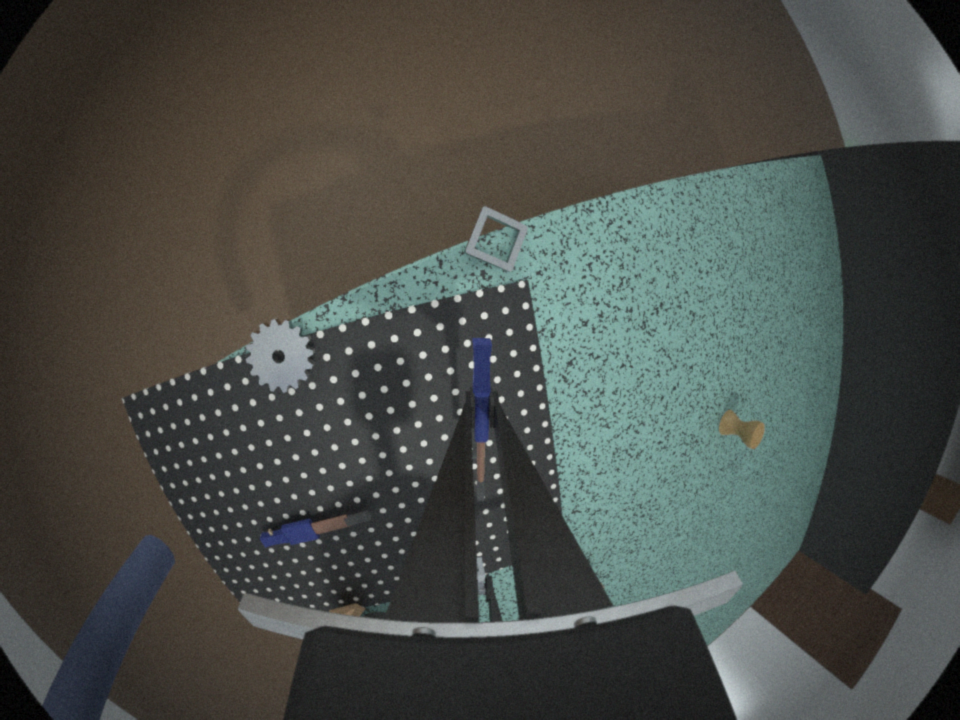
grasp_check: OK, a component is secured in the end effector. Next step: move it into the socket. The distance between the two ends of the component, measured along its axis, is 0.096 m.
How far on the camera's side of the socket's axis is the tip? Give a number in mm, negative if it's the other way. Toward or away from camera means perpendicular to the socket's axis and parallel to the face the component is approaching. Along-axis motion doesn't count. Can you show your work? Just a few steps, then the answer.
Tip at (480, 496), socket at (474, 566)
Gap along the axis ≈ 56.9 mm
Pushed straight in, it lands at (475, 554)
Its miss has a component of 11.9 px further from the camera
Scale that way ≈ 1.13 px/mm
Offset = 11.9 / 1.13 = 10.5 mm
Final answer: -10.5
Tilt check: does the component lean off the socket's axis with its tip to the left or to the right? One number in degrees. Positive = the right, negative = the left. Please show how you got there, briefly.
Tip at (480, 496)
50 mm back along its center line: (481, 427)
If it were straight, that would be at (486, 424)
The difference has a component of 5.1 px to the left
At about 1.98 px/mm, that's 5.1 / 1.98 = 2.6 mm
Its rear end leans asin(2.6 / 50) = 3° that way, so its tip points to the right
Final answer: 3
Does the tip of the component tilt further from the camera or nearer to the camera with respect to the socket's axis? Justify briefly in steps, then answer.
If it were straight, the component would be seen about 47° from end-on
It's seen about 44° from end-on
Its rear end leans 47 - 44 = 3° nearer to the camera, so its tip points further from the camera
Final answer: further
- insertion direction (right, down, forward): [-0.06, 0.94, 0.35]
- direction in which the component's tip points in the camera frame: [-0.01, 0.92, 0.39]
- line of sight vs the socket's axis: 36 degrees
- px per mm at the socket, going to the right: 1.5
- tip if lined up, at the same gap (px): (479, 509)
